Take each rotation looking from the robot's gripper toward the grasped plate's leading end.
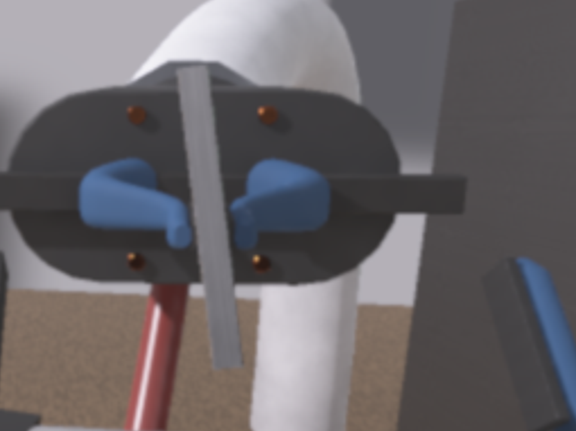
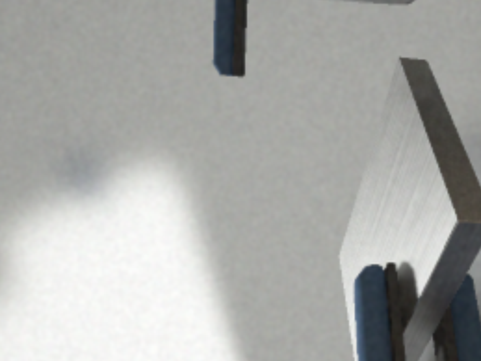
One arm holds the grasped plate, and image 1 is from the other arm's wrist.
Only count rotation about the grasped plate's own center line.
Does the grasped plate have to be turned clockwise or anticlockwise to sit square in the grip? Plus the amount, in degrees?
7 deg anticlockwise
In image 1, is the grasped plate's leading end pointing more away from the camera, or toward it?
Toward
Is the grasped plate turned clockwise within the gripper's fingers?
Yes
